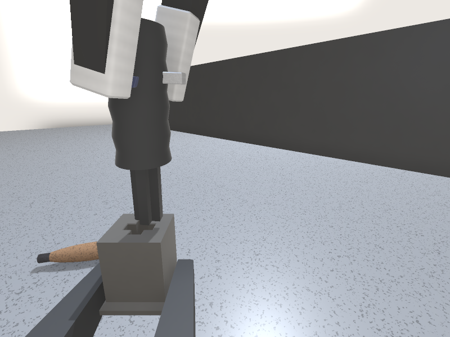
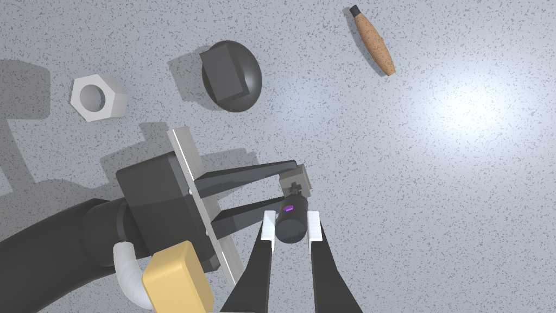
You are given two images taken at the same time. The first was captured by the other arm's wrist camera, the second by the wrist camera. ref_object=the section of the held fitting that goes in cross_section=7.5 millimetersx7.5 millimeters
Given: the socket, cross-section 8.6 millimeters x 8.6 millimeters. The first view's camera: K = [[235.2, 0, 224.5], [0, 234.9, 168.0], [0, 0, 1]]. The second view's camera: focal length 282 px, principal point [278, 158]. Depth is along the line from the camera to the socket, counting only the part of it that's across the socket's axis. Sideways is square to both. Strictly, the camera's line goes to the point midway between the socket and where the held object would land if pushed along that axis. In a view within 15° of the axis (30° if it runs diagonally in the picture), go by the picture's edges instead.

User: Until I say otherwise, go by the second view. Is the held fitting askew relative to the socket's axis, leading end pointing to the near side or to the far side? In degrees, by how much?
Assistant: 4 degrees to the near side

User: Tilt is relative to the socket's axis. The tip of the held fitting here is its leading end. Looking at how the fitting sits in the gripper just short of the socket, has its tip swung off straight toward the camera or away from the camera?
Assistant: Its tip has swung 4° toward the camera.

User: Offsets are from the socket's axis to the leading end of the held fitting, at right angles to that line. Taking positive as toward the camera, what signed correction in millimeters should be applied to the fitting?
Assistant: +3 mm

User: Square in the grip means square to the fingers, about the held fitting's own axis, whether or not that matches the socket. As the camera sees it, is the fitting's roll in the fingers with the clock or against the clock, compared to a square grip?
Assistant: against the clock
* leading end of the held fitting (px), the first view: [149, 218]
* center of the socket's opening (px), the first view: [139, 226]
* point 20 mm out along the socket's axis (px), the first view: [132, 161]
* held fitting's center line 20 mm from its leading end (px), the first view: [144, 153]
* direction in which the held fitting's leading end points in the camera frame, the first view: [-0.04, 0.94, 0.34]
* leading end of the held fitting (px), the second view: [296, 194]
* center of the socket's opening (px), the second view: [294, 188]
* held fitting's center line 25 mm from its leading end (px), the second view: [293, 209]
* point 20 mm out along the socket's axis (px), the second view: [294, 198]
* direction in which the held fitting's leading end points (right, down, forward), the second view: [0.12, -0.25, 0.96]
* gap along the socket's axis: 3 mm
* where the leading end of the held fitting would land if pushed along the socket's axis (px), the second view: [296, 192]
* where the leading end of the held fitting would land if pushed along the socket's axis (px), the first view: [149, 226]
